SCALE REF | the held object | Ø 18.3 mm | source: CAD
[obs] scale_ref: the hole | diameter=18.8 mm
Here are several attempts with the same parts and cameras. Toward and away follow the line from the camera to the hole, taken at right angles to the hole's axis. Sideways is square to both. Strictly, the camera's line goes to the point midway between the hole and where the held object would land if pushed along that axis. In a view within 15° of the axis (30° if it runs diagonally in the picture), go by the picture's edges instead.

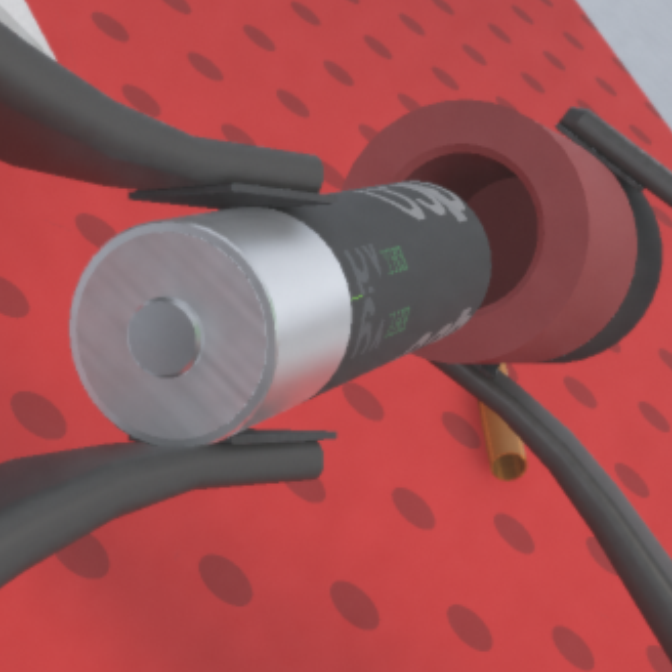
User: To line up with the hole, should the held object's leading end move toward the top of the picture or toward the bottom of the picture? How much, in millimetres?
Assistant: up, 4.6 mm
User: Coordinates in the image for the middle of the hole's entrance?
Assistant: [457, 231]
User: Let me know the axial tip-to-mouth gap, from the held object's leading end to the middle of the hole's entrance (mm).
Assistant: 10.3 mm

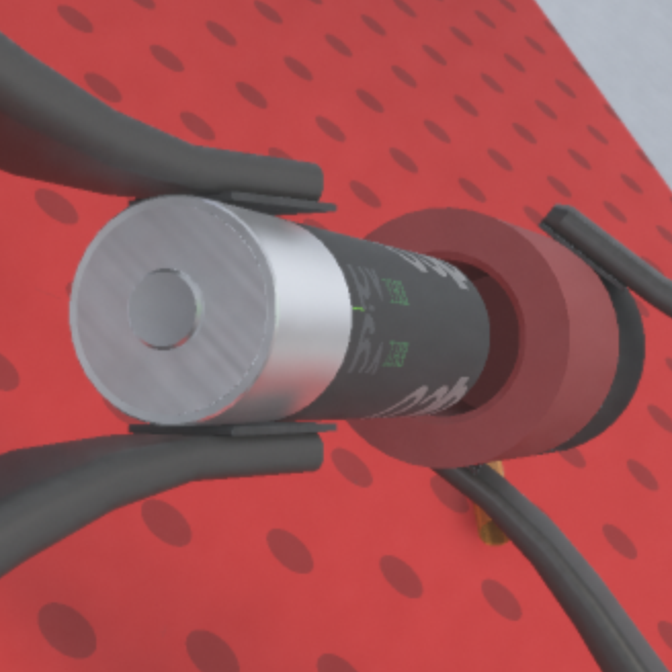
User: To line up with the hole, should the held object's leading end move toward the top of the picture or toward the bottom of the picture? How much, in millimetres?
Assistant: up, 0.1 mm
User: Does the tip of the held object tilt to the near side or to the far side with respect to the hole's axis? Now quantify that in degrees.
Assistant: 0°
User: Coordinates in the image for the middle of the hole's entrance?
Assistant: [440, 337]
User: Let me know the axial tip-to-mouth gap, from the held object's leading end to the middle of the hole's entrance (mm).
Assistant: 11.3 mm

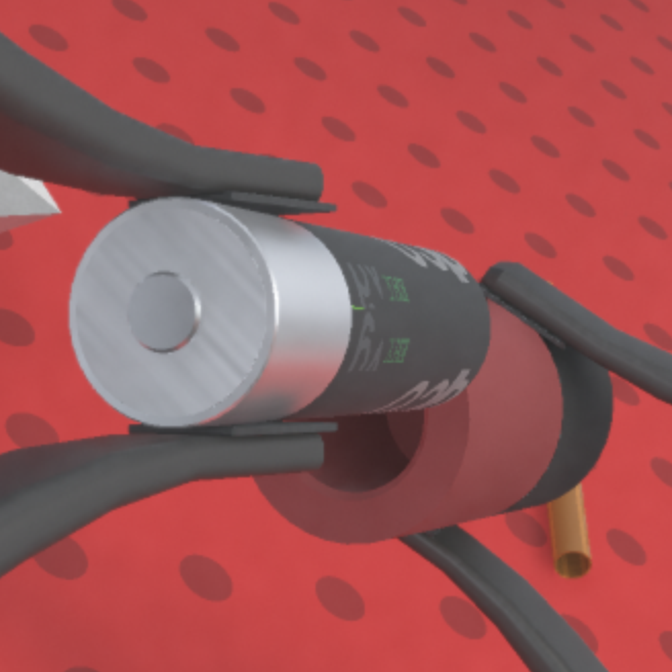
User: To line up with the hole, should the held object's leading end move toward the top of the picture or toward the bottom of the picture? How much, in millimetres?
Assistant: down, 9.7 mm
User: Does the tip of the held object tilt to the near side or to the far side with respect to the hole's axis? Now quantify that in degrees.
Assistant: far side, 8°
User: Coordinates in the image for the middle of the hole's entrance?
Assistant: [348, 414]
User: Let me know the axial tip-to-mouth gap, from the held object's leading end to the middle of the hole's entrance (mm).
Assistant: 6.2 mm

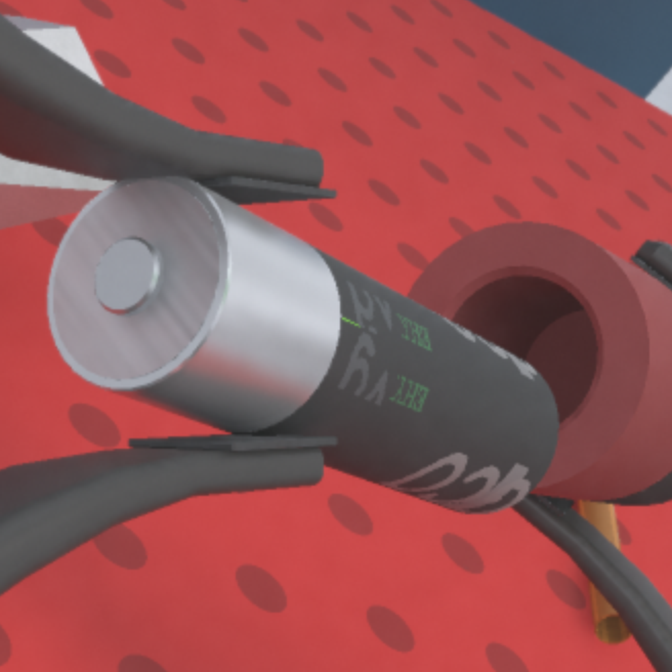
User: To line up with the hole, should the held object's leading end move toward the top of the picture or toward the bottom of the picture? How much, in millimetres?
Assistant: up, 9.5 mm
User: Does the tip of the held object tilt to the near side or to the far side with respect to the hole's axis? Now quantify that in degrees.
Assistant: near side, 7°
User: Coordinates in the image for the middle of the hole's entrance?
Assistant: [515, 354]
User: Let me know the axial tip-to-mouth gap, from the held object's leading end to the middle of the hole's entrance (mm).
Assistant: 8.6 mm

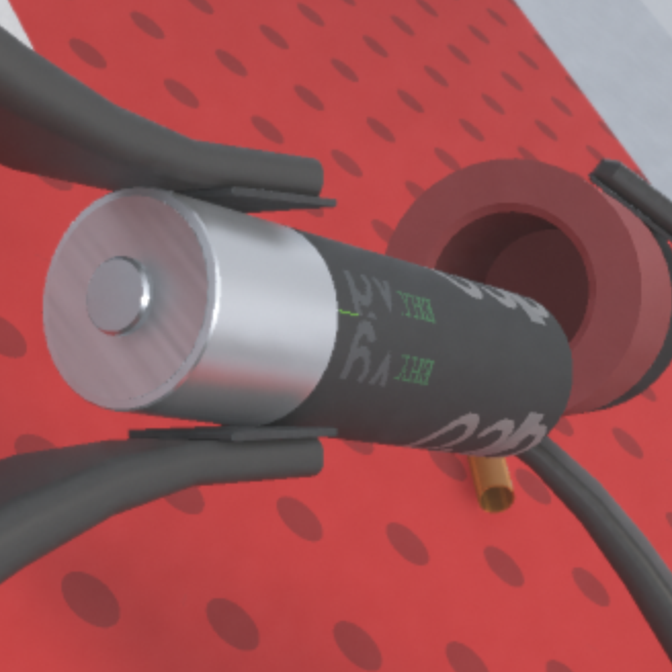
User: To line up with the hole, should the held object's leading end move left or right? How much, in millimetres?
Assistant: left, 1.4 mm
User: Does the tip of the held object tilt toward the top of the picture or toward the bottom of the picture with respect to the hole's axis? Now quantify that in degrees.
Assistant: down, 6°
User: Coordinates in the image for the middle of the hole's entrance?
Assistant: [506, 291]
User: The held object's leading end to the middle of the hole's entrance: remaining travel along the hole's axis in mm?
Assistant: Can't tell exactly from nearly end-on: probably 3 to 25 mm. A side view would help.

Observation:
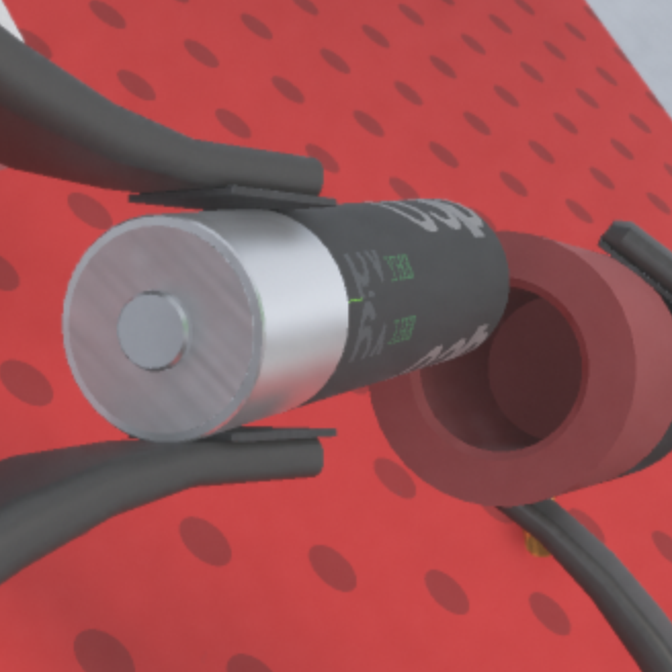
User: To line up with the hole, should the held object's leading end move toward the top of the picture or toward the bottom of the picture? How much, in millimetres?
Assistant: down, 9.4 mm
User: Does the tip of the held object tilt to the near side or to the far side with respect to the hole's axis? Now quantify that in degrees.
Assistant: near side, 1°
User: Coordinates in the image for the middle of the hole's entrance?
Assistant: [497, 368]
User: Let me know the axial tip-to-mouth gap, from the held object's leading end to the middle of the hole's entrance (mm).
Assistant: 3.3 mm

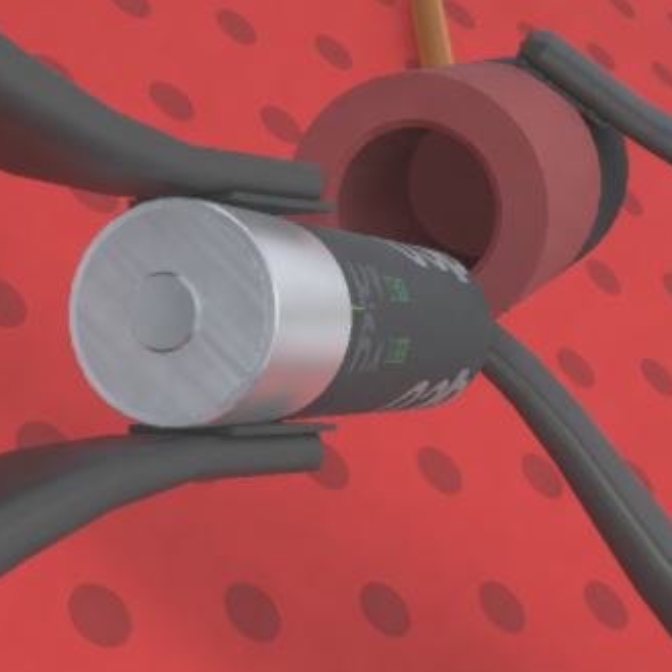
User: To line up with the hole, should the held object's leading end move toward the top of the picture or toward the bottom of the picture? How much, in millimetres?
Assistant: up, 11.9 mm
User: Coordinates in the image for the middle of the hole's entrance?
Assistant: [412, 210]
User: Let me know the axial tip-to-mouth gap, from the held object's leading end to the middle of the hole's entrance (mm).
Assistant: 3.0 mm

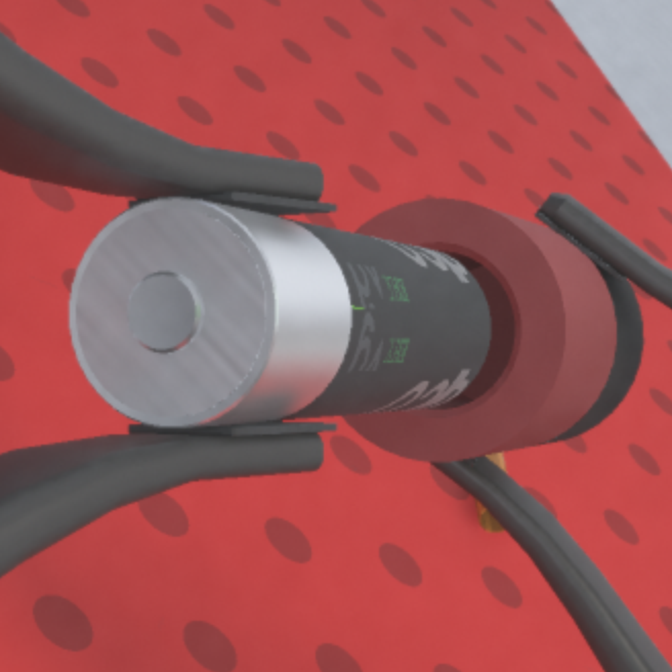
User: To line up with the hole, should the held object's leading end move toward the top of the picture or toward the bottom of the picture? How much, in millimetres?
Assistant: 0.0 mm
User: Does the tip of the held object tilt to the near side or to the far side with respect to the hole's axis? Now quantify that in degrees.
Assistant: 0°
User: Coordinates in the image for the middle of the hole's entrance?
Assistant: [434, 330]
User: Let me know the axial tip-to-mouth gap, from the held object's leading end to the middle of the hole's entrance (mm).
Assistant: 8.7 mm
